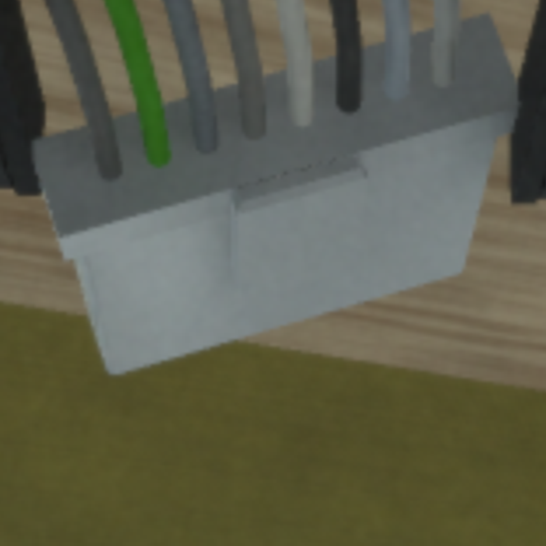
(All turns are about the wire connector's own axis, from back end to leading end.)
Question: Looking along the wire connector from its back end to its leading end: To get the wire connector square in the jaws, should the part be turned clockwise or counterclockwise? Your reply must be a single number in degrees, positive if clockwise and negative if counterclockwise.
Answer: 19

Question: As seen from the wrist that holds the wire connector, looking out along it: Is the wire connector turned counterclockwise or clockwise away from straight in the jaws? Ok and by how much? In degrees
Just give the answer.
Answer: Counterclockwise, 19°

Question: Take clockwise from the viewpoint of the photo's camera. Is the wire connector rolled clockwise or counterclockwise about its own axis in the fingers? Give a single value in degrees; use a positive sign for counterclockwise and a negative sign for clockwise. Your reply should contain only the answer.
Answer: 19

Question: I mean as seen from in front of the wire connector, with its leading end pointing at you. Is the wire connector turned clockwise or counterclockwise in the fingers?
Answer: Clockwise
